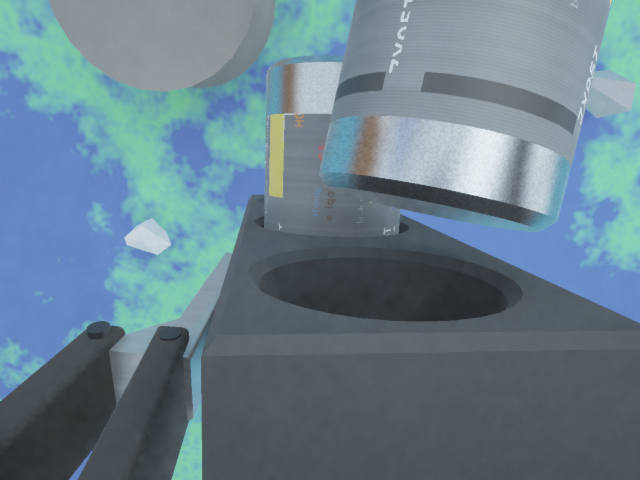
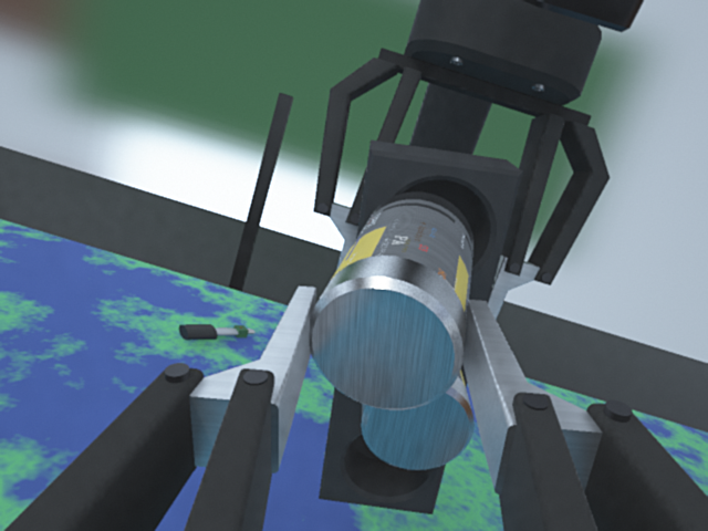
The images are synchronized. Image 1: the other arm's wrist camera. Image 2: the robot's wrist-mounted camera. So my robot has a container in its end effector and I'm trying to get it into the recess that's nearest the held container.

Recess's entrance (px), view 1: (379, 273)
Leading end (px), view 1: (428, 209)
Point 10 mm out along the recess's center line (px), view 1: (383, 218)
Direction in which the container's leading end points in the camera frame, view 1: [-0.21, 0.98, 0.06]
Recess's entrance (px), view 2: (436, 234)
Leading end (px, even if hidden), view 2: (418, 242)
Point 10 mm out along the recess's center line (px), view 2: (439, 242)
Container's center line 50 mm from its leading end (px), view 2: (395, 309)
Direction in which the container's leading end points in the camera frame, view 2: [0.24, -0.43, 0.87]
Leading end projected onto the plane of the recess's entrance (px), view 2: (416, 232)
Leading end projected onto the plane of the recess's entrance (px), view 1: (423, 273)
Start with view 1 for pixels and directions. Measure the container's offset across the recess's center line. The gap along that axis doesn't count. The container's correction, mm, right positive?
-7.7 mm
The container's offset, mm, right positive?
7.7 mm
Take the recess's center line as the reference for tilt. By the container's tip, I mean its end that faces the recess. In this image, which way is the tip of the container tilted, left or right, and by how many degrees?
Left, 8 degrees
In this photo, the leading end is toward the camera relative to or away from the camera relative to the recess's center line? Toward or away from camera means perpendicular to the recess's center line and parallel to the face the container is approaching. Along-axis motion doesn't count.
Away
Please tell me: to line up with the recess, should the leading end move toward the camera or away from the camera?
Toward
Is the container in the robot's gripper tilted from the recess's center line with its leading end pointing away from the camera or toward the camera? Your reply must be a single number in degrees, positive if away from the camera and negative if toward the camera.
-9
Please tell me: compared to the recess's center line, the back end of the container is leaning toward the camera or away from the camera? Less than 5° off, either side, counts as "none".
Away
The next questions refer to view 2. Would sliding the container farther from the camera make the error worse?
No
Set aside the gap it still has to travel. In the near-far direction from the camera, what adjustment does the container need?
Move it farther from the camera.
